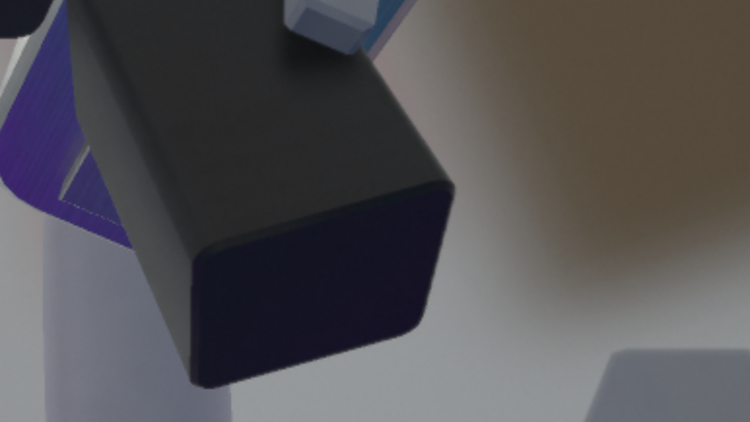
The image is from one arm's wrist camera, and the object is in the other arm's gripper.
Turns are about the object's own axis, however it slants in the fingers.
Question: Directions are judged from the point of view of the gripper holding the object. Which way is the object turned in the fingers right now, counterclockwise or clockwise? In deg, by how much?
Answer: 27° clockwise
